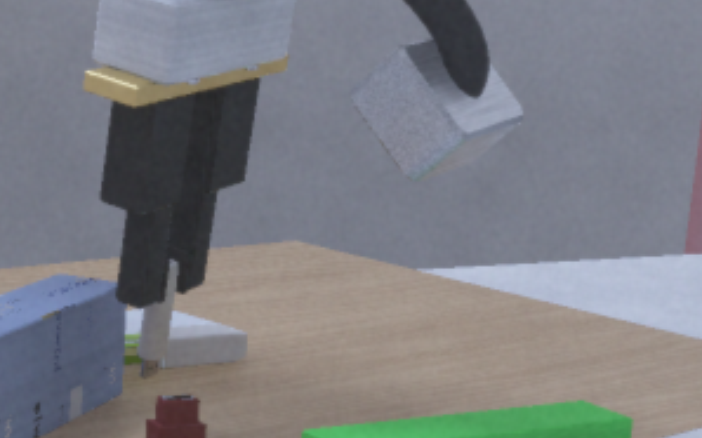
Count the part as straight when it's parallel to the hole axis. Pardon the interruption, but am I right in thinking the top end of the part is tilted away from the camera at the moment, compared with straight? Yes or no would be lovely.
No

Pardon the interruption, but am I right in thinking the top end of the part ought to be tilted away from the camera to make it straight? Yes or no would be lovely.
Yes

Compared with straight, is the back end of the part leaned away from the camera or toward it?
Toward the camera

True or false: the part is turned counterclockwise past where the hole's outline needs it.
True

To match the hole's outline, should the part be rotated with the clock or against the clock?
with

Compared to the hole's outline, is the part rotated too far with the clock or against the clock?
against

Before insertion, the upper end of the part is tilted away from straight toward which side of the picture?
Right

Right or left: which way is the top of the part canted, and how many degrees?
Right, 4 degrees

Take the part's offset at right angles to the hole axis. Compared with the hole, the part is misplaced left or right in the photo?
Left

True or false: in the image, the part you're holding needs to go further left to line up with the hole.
False

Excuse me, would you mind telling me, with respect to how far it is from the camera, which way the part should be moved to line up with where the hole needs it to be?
Nearer the camera

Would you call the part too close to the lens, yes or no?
No

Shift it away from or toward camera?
Toward
